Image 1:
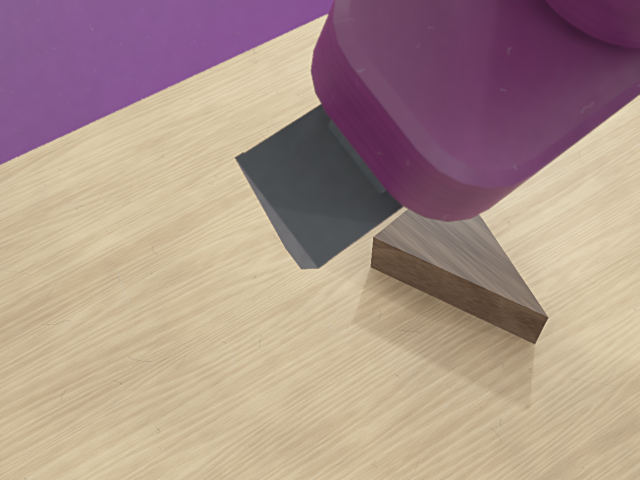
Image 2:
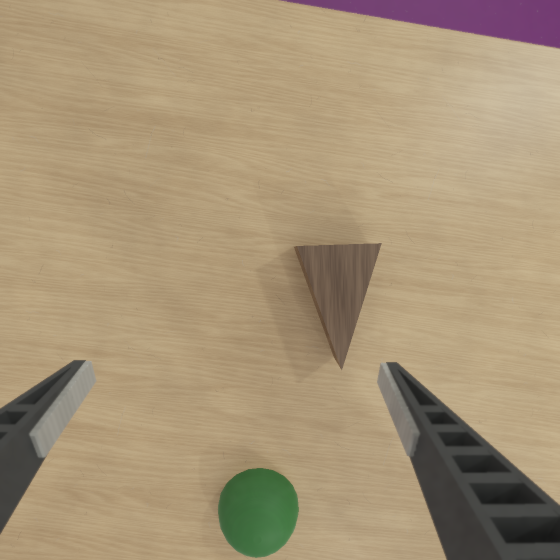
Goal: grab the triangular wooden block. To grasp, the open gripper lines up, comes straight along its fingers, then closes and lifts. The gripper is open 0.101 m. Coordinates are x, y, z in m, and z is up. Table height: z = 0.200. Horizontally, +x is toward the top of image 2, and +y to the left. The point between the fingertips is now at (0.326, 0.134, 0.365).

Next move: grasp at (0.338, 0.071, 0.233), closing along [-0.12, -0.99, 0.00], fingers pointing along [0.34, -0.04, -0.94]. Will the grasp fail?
Yes
